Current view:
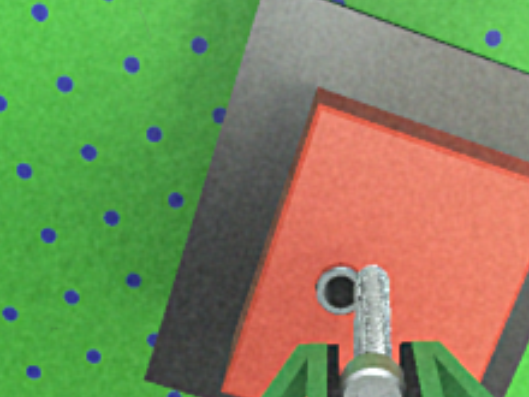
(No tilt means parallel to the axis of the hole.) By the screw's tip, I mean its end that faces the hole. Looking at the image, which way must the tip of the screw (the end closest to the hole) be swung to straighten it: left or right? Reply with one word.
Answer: left

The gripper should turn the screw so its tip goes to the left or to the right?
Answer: So the tip goes to the left.

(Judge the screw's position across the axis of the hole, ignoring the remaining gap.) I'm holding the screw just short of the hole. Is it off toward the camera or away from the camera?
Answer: It's off toward the camera.

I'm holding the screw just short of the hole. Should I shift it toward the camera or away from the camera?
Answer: I should shift it away from the camera.

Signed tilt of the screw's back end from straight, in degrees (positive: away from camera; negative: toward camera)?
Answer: +8°

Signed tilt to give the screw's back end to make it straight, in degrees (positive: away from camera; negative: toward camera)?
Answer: -8°

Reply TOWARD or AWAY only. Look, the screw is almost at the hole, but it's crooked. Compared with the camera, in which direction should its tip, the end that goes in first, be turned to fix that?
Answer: AWAY

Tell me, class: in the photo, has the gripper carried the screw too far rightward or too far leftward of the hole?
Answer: It has carried it too far rightward.

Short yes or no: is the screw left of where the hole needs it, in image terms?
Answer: No

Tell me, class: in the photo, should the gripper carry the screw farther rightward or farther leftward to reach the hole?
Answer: It should carry it farther leftward.
